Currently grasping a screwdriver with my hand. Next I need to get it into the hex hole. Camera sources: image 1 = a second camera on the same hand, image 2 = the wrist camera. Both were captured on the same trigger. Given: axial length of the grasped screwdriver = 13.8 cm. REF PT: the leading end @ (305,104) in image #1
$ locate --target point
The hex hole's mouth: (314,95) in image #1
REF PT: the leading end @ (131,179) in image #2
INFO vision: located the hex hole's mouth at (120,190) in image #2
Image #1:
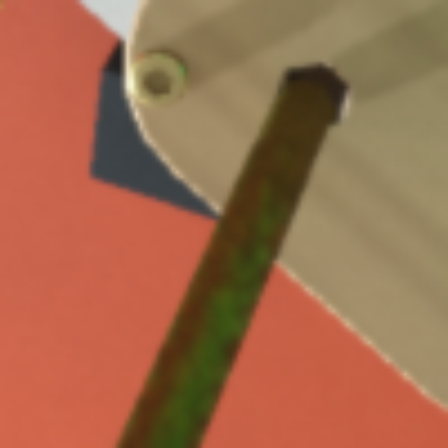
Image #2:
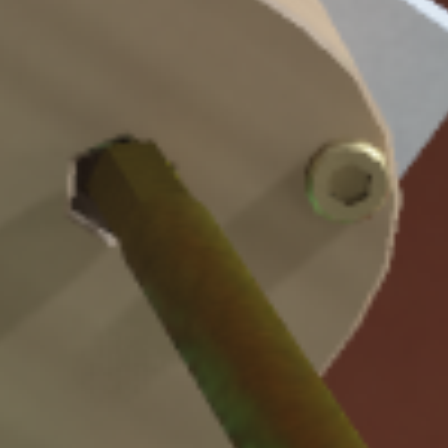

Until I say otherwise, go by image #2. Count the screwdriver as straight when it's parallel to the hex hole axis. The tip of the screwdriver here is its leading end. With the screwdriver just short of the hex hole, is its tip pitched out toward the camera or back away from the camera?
Out toward the camera
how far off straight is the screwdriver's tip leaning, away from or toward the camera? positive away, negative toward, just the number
-2°
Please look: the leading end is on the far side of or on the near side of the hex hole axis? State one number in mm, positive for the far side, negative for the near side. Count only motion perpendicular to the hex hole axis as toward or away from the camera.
-0.5
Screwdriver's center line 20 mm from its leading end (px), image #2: (210,305)
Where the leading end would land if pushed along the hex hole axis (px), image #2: (130,177)
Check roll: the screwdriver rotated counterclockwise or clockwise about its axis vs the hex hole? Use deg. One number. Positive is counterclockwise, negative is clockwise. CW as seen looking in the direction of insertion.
-20
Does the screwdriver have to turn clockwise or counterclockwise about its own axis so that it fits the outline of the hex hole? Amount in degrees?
Counterclockwise, 20°
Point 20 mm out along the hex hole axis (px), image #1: (285,228)
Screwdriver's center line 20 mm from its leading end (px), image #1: (250,231)
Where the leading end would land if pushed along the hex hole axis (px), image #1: (305,102)
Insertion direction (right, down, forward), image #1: [0.24, -0.55, 0.80]
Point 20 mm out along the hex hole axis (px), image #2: (159,317)
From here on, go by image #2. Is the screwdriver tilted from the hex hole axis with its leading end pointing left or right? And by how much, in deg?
Left, 5°
